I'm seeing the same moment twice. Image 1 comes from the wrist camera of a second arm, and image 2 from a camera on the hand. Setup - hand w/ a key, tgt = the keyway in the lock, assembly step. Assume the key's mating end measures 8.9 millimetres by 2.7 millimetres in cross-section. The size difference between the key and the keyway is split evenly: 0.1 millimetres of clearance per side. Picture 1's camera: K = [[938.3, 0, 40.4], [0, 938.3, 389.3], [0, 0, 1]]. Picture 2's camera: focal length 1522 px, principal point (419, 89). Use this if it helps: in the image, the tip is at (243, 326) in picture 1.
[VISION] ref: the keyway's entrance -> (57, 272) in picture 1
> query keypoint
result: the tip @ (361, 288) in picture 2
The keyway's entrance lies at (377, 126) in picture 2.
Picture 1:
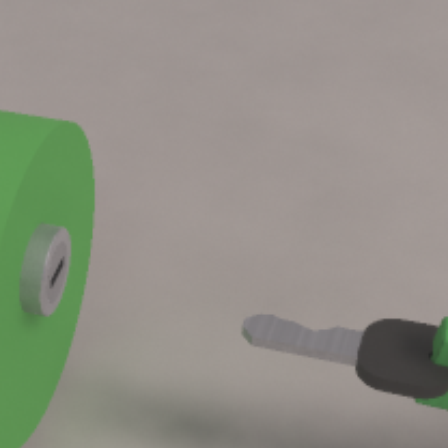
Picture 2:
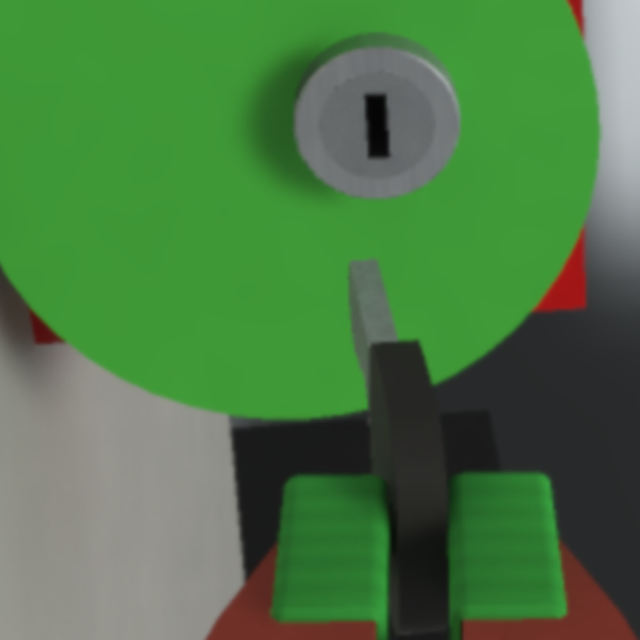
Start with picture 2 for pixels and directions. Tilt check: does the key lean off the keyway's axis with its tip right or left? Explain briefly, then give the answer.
Tip at (361, 288)
30 mm back along its center line: (398, 446)
If it were straight, that would be at (368, 469)
The difference has a component of 30.6 px right
At about 12.29 px/mm, that's 30.6 / 12.29 = 2.5 mm
Its tail end leans asin(2.5 / 30) = 5° that way, so its tip points left
=> left
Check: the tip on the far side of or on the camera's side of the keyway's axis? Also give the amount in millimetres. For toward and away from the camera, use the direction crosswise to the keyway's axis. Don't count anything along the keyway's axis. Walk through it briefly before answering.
Picture 2: tip at (361, 288), keyway at (377, 126)
Picture 1: tip at (243, 326), keyway at (57, 272)
Let g be the gap along the axis, d the offset away from picture 2's camera, and s the offset to the right in picture 2
s ≈ -2.8 mm
In picture 2 it looks 16.1 mm out along the axis: 0.4 g + 0.92 d + 0.02 s = 16.1
In picture 1 it looks 43.7 mm out along the axis: 0.96 g + 0.19 d - 0.18 s = 43.7
Solving: g = 45.4 mm, d = -2.2 mm
=> camera's side, 2.2 mm
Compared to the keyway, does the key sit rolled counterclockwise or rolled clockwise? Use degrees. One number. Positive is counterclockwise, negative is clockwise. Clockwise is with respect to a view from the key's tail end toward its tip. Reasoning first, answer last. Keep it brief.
Across its tip, its midline runs from (348, 289) to (374, 287)
Matched to the keyway, that would run from (348, 289) to (374, 286)
So it's rolled about 2° clockwise
=> -2
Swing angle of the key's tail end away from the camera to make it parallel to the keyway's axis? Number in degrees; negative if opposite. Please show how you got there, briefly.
If it were straight, the key would be seen about 29° from end-on
It's seen about 26° from end-on
Its tail end leans 29 - 26 = 3° towards the camera, so its tip points away from the camera
=> 3
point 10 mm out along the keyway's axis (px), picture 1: (97, 280)
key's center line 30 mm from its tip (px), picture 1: (381, 352)
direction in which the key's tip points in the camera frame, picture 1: [-0.91, -0.21, 0.35]
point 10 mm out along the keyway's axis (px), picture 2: (379, 158)
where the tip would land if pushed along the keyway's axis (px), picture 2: (354, 113)
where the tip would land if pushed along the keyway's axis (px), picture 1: (54, 286)
